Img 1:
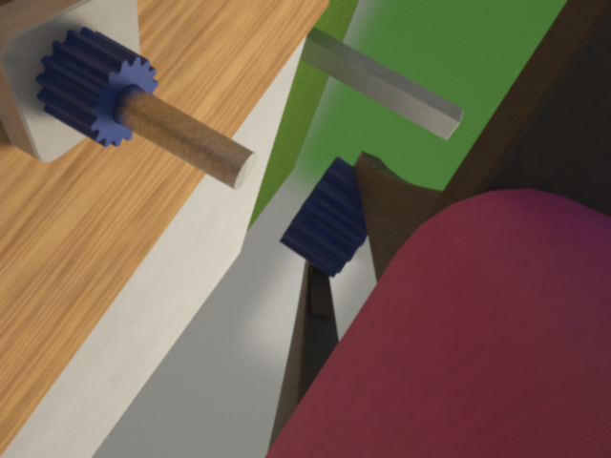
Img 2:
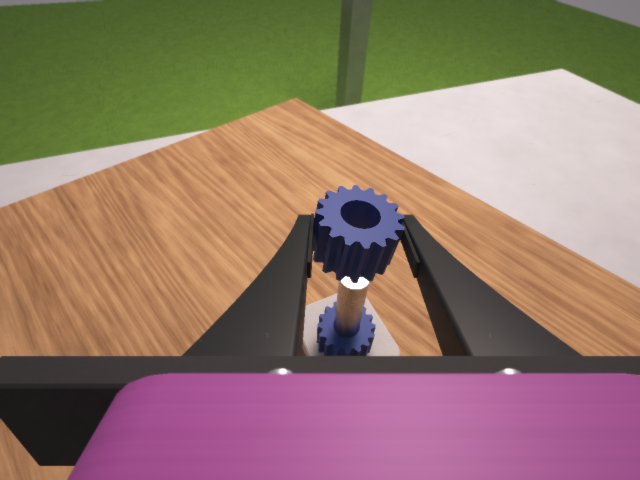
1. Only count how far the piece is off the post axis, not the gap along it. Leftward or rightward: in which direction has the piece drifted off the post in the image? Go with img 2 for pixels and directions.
Leftward
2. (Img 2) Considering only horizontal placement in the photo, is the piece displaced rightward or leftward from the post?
It's displaced leftward.
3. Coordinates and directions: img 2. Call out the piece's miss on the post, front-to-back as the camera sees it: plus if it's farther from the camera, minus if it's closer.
-4.0 mm
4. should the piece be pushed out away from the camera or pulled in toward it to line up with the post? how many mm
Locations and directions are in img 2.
pushed out away from the camera, 4.0 mm
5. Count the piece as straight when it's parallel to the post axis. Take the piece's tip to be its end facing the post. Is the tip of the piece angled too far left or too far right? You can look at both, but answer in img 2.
Too far left
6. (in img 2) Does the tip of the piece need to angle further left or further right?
Further right
